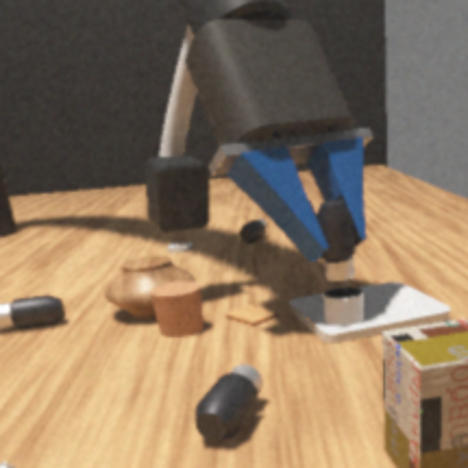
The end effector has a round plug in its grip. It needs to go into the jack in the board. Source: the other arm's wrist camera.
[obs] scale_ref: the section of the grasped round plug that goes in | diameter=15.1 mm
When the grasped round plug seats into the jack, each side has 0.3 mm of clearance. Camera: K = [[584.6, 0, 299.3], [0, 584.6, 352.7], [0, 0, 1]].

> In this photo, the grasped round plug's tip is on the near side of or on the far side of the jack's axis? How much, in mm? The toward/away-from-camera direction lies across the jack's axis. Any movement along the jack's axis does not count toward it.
Hard to tell from this view: probably between 11.0 mm to the near side and 6.0 mm to the far side. I'd look again from closer, or from another side.
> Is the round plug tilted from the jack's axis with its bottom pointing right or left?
right
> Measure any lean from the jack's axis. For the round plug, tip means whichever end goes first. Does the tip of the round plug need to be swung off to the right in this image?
No.
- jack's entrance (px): x=343, y=292
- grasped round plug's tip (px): x=341, y=280
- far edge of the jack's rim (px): x=342, y=288
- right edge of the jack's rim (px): x=358, y=291
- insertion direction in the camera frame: [0.07, 0.92, 0.39]
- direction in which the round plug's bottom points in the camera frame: [0.14, 0.90, 0.42]
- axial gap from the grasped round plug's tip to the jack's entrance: 6.9 mm
